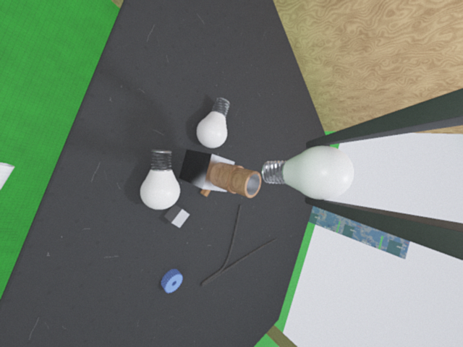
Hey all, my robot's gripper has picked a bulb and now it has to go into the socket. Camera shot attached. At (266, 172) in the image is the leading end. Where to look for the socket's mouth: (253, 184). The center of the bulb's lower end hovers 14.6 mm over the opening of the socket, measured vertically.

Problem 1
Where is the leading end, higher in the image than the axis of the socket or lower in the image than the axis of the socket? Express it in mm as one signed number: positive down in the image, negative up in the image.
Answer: -19.1
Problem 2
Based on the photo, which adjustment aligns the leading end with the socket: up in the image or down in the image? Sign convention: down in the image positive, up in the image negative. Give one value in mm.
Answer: 19.1
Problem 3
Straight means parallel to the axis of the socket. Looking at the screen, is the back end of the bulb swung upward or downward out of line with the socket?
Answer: upward
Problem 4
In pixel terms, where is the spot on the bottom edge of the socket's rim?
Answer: (250, 195)
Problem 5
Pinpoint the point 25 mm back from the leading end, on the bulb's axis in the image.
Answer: (287, 172)
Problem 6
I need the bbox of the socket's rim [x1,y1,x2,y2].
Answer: [246, 174, 259, 195]
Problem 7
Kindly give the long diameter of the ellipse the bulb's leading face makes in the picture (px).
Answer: 20
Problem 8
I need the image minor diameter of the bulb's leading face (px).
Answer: 10
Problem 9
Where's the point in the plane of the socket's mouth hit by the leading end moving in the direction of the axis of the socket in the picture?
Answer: (256, 169)
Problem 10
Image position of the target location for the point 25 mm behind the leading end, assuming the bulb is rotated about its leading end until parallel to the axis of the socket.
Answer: (287, 176)
